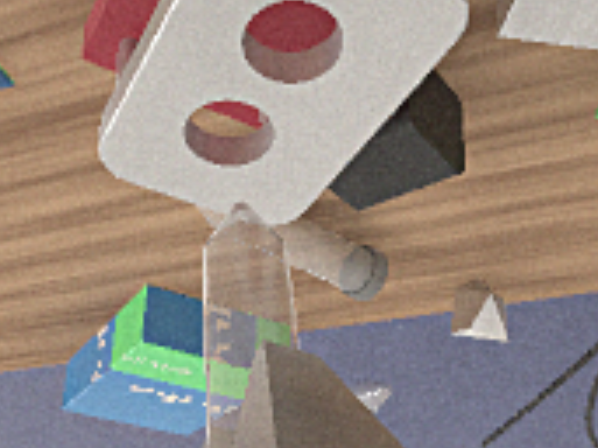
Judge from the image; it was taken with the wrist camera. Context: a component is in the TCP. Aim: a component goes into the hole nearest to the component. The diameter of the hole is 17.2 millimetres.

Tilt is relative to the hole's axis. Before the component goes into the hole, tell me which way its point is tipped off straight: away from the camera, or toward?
Away
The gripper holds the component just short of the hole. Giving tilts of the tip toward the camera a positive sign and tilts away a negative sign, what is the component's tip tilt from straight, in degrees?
-14°
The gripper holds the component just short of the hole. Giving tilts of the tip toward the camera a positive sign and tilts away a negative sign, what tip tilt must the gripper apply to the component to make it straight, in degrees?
+14°
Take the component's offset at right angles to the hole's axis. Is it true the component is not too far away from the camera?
Yes
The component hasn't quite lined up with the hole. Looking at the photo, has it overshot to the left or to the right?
It has overshot to the right.
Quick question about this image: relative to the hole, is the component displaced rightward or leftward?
It's displaced rightward.
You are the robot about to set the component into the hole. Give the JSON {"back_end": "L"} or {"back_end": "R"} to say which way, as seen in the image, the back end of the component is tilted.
{"back_end": "R"}
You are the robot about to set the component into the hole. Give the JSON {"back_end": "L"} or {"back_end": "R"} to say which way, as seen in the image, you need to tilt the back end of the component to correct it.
{"back_end": "L"}
